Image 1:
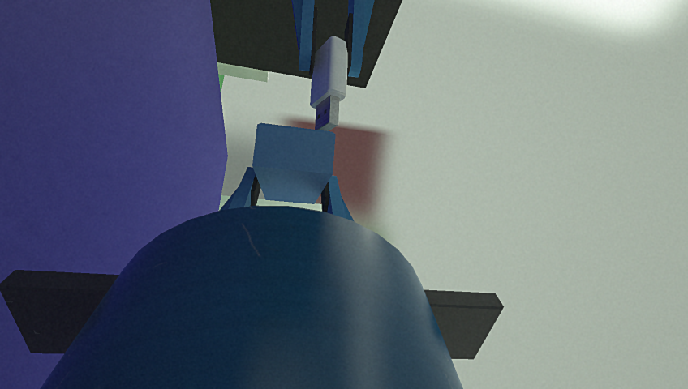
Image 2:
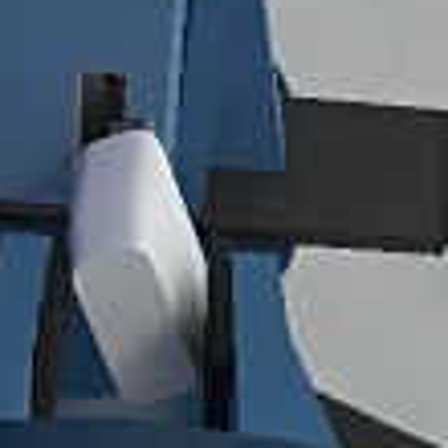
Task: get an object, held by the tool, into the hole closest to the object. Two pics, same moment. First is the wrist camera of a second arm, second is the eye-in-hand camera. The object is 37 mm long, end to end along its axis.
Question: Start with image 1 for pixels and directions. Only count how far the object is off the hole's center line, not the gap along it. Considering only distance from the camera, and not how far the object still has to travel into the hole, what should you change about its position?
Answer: Move it farther from the camera
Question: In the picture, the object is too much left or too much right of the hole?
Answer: Too much right
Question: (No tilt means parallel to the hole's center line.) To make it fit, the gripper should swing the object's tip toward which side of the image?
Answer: Left
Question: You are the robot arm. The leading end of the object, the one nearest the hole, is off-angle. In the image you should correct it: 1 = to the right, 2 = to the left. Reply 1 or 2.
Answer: 2
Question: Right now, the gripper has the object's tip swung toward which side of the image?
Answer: Right
